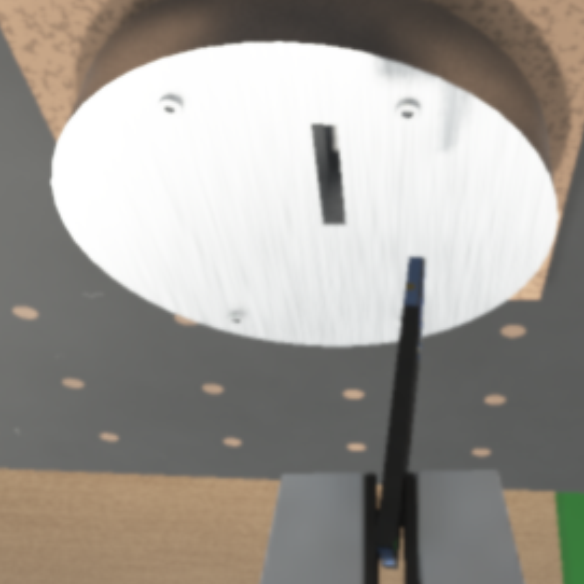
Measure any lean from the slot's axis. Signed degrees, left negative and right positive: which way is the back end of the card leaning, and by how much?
-4°
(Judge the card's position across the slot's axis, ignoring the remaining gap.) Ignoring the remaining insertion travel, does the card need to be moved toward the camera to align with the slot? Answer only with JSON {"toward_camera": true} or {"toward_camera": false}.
{"toward_camera": false}
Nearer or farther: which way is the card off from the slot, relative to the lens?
Nearer
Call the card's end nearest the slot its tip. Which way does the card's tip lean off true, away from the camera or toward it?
Toward
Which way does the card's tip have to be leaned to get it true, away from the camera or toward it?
Away
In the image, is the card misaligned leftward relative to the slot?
No
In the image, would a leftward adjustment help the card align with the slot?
Yes
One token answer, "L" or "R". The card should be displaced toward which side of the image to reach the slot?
L
